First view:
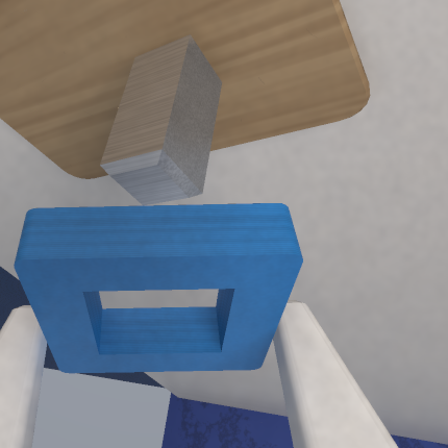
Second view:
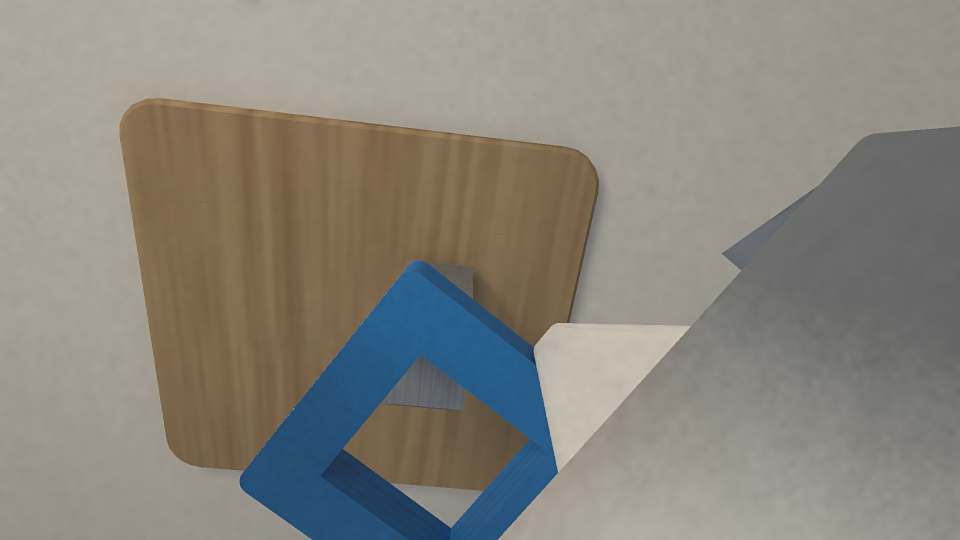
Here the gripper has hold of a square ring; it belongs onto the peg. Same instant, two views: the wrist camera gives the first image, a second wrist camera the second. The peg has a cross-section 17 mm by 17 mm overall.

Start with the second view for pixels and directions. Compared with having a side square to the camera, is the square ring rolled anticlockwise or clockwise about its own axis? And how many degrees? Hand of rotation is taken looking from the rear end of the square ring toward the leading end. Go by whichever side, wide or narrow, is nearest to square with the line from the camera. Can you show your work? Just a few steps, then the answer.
Across its leading end, its midline runs from [335, 356] to [538, 508]
Square to the camera, that would run from [310, 415] to [566, 453]
So it's rolled about 30° clockwise
=> clockwise, 30°
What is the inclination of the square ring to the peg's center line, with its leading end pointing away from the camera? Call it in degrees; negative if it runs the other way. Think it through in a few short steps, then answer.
If it were straight, the square ring would be seen about 42° from end-on
It's seen about 26° from end-on
Its rear end leans 42 - 26 = 16° nearer to the camera, so its leading end points further from the camera
=> 16
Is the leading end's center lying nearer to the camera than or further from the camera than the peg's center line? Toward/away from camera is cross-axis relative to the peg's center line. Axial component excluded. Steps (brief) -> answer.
The second view: leading end at [439, 434], peg at [426, 381]
The first view: leading end at [158, 276], peg at [149, 186]
Let g be the gap along the axis, d the offset away from the second view's camera, and s the offset to the right in the second view
s ≈ 3.4 mm
In the second view it looks 8.4 mm out along the axis: 0.61 g + 0.79 d - 0.02 s = 8.4
In the first view it looks 16.9 mm out along the axis: 0.85 g + 0.35 d + 0.39 s = 16.9
Solving: g = 20.4 mm, d = -5.0 mm
=> nearer
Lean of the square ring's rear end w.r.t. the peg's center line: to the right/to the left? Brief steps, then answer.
Leading end at [439, 434]
10 mm back along its center line: [434, 464]
If it were straight, that would be at [435, 480]
The difference has a component of 2.7 px to the left
At about 6.57 px/mm, that's 2.7 / 6.57 = 0.4 mm
Its rear end leans asin(0.4 / 10) = 2° that way, so its leading end points to the right
=> left
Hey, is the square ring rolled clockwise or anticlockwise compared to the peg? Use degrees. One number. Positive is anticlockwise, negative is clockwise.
-32
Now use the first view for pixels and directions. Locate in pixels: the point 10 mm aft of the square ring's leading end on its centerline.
[159, 323]
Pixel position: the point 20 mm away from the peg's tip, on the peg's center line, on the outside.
[129, 269]
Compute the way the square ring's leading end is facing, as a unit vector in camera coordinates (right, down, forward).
[-0.01, -0.74, 0.68]
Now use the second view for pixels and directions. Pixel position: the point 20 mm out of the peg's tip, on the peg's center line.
[417, 453]
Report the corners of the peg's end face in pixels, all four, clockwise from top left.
[395, 352], [461, 358], [454, 409], [392, 403]
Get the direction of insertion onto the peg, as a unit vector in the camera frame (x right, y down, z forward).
[-0.01, -0.45, 0.89]
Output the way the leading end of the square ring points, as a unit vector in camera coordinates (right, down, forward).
[0.00, -0.18, 0.98]
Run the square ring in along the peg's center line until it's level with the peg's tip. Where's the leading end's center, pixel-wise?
[445, 362]
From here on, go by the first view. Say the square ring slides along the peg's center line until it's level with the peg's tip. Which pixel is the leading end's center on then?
[176, 191]
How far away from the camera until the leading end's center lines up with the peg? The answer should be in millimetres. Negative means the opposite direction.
0.6
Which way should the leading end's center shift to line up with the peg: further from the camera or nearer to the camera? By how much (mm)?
further, 0.6 mm
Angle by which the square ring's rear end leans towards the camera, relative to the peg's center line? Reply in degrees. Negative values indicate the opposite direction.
13
